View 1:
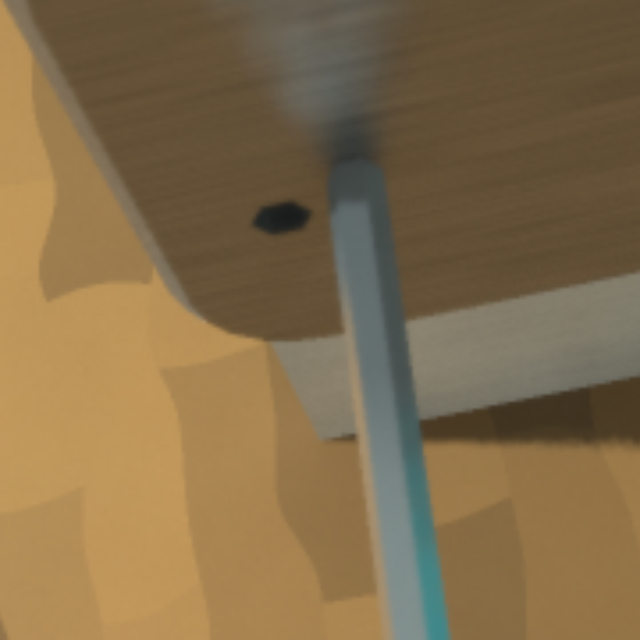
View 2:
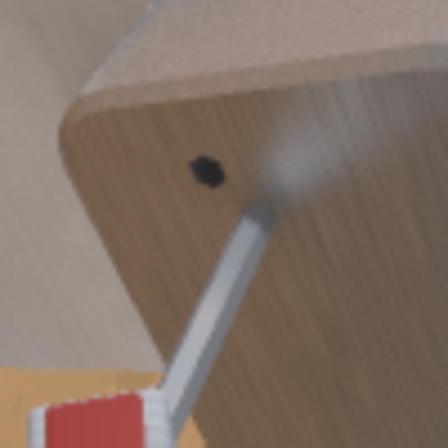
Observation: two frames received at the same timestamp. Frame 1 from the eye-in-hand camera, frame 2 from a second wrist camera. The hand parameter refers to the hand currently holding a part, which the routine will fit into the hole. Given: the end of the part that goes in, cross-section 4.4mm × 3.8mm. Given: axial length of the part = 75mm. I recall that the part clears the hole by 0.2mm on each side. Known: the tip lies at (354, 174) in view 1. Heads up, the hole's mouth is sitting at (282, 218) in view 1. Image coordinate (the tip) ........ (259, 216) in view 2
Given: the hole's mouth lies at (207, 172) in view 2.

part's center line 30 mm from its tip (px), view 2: (174, 397)
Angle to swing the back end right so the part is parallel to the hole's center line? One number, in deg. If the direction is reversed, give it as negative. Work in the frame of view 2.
-5.2
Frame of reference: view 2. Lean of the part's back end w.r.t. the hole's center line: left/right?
right
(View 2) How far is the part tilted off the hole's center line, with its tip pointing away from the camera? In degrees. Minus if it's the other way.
+5.7
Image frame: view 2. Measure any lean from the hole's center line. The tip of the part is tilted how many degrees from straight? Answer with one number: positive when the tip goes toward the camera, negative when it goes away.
-5.7°
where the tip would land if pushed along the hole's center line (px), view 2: (260, 214)
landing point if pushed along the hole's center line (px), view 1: (353, 169)
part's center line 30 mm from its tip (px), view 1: (402, 531)
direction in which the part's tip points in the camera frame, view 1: [-0.10, -0.89, 0.45]
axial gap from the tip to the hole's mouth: 0 mm
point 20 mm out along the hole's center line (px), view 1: (315, 460)
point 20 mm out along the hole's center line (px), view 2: (128, 286)
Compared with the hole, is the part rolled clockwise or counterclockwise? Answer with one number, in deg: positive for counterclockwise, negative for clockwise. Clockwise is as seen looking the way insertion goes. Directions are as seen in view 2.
+5.2
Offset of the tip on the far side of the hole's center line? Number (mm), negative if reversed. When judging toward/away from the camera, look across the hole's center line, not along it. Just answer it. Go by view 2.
+1
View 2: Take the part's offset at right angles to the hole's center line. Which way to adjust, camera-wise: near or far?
Near.
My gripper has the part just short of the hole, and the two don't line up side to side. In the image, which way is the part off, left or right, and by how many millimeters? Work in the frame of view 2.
Right, 8 mm
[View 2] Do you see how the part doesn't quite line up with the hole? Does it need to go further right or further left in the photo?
It needs to go further left.
